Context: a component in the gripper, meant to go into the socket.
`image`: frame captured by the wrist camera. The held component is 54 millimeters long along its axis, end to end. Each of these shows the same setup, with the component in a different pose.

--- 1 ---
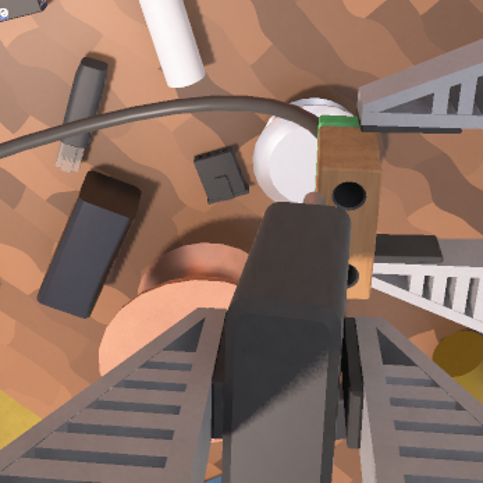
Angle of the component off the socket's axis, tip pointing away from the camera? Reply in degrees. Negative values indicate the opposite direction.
+12

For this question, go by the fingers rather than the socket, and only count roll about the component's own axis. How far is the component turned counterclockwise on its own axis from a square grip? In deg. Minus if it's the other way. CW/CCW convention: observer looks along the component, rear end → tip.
-1

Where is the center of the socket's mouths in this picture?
[345, 237]

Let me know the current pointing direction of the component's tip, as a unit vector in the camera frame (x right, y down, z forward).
[0.17, -0.24, 0.96]

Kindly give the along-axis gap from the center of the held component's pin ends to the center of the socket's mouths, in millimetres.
3.7

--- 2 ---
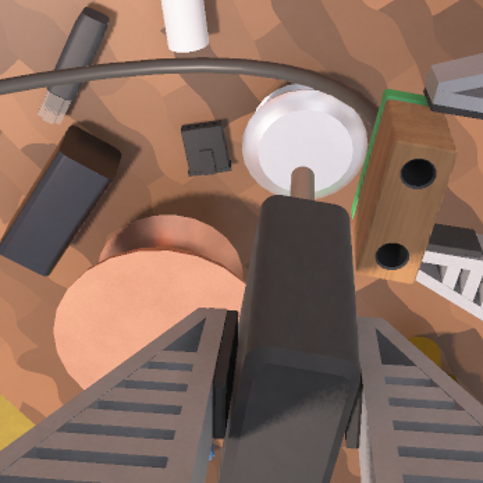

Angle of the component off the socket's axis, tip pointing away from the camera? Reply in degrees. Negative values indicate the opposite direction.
0

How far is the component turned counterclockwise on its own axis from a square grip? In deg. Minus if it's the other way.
-8

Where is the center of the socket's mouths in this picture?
[404, 216]

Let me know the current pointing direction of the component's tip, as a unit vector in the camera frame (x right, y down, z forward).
[0.08, -0.44, 0.89]

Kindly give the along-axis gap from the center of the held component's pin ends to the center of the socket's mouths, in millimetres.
0.4

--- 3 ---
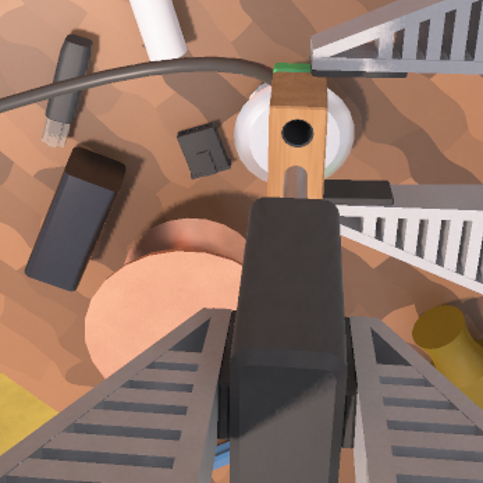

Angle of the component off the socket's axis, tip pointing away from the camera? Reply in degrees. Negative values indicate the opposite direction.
0

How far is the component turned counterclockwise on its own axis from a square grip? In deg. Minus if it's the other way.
0

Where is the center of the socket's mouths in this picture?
[295, 173]

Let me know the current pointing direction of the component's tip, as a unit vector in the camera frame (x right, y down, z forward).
[0.08, -0.44, 0.89]

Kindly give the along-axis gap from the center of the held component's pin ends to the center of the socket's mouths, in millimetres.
16.1

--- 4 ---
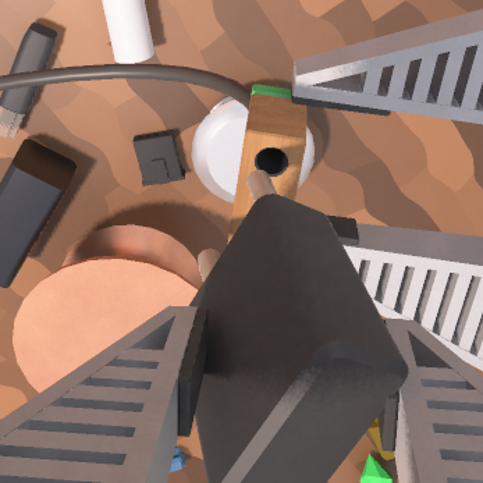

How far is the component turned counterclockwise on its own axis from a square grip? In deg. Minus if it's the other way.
-30

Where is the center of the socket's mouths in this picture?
[264, 203]

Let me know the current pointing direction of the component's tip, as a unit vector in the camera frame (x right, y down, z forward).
[-0.20, -0.44, 0.88]

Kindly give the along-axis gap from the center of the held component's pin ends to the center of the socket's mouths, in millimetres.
6.4

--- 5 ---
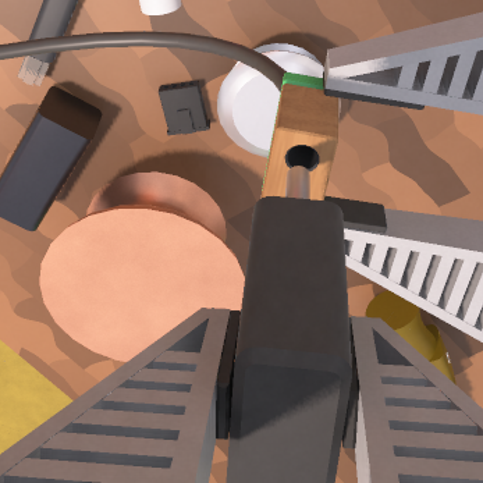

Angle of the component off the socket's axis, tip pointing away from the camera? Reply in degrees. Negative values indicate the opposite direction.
+4

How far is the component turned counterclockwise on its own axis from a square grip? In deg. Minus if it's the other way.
-3

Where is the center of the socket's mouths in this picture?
[293, 198]

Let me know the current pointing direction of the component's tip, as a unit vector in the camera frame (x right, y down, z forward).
[0.08, -0.44, 0.89]

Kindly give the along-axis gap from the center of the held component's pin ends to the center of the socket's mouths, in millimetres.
5.4

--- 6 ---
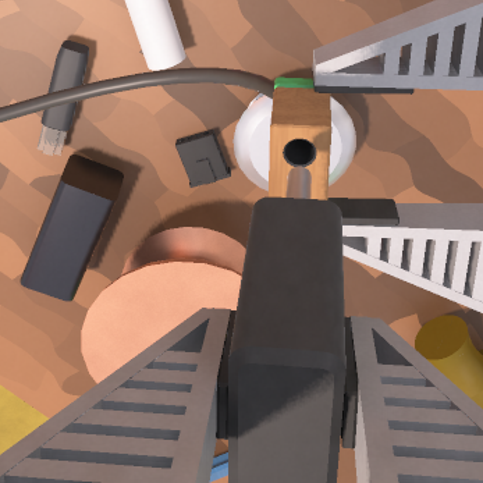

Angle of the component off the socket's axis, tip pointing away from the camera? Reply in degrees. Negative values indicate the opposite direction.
0

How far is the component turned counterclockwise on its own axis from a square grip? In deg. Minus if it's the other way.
0

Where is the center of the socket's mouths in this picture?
[297, 194]

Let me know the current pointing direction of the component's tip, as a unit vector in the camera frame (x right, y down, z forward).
[0.10, -0.44, 0.89]

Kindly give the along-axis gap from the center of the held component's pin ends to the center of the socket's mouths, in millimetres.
8.1

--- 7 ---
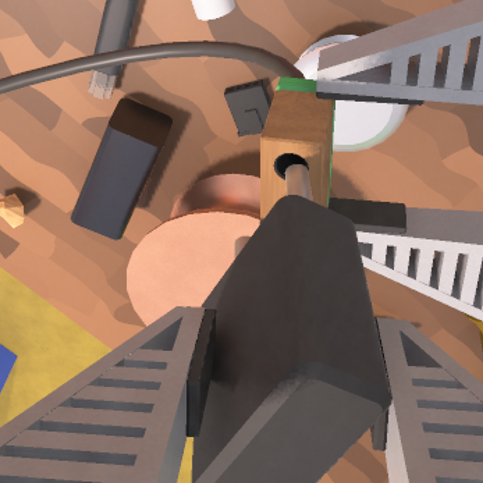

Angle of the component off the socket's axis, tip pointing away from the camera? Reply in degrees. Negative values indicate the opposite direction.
+5

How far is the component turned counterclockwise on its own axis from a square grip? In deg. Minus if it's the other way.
-30

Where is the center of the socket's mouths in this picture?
[290, 207]

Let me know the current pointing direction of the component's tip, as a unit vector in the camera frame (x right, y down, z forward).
[-0.01, -0.50, 0.87]

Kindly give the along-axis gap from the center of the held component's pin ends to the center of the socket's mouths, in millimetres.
1.9

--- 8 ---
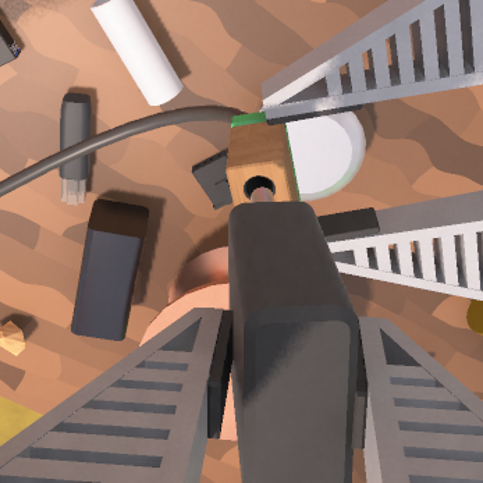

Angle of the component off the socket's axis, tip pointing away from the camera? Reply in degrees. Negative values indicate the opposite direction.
+12

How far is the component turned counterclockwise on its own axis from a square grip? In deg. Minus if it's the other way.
+1

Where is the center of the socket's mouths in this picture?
[267, 227]

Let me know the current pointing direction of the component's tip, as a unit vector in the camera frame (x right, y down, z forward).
[-0.07, -0.27, 0.96]

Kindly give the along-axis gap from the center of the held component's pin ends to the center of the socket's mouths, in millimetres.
10.0
